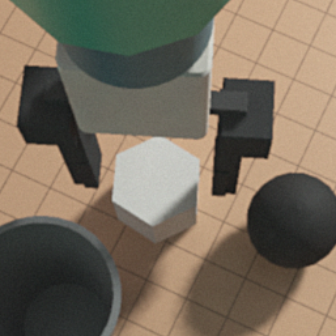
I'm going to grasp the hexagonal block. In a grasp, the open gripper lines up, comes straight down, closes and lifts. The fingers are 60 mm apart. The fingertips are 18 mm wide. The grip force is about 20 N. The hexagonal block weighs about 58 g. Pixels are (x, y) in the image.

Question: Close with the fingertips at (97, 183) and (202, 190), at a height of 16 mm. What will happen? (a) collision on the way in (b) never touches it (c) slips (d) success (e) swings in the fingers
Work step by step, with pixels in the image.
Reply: Way in: clear.
The fingers overlap it by 19 mm from their tips.
Width at the pads: 45 mm
Once gripped, the pads press on it head-on.
Weight: about 58 g
Center of mass: (157, 190), 2 mm horizontally from the middle of where it's gripped
The pads can hold that.
Answer: d
